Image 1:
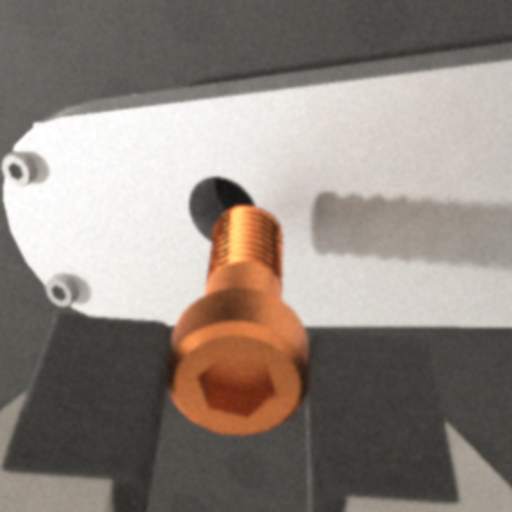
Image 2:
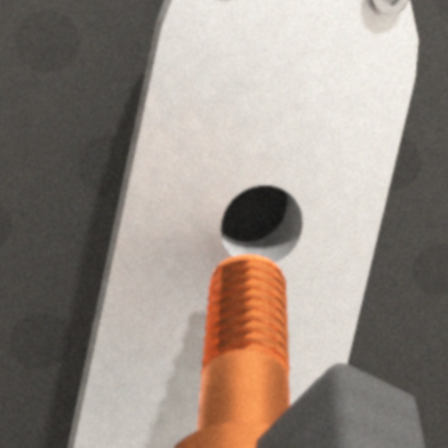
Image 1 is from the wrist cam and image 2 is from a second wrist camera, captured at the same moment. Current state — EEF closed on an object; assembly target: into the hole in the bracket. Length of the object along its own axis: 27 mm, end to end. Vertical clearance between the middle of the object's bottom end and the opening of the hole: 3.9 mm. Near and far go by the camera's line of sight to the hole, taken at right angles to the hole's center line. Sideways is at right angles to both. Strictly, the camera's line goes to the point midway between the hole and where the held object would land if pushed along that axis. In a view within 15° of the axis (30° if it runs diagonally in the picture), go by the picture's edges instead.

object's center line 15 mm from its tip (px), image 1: [242, 311]
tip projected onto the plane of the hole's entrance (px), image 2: [240, 266]
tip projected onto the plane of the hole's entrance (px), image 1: [262, 221]
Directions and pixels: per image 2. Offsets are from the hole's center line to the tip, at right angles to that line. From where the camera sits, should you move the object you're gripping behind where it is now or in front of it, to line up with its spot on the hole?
In front
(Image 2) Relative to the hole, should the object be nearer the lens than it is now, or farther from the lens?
Nearer
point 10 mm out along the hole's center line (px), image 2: [285, 263]
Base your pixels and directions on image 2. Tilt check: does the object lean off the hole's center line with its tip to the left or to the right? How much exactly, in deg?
19° right
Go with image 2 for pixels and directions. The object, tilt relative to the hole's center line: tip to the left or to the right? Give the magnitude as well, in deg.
19° right
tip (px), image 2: [247, 281]
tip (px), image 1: [247, 236]
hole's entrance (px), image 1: [223, 212]
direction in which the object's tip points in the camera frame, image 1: [0.04, -0.54, 0.84]
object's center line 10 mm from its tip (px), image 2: [245, 362]
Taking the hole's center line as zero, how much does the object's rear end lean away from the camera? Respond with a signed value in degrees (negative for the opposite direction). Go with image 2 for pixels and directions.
13
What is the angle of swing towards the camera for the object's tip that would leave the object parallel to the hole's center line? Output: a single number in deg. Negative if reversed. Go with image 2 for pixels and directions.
-13
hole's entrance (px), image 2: [262, 225]
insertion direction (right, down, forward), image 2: [-0.21, -0.13, 0.97]
